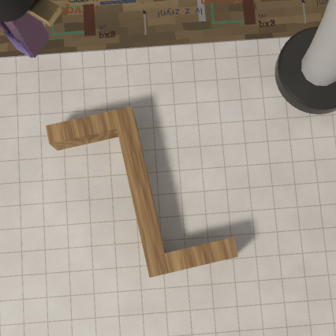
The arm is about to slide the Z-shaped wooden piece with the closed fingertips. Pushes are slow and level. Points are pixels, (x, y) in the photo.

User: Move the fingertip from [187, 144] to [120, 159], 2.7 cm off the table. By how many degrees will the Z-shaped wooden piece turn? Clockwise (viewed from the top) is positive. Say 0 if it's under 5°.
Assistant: -19
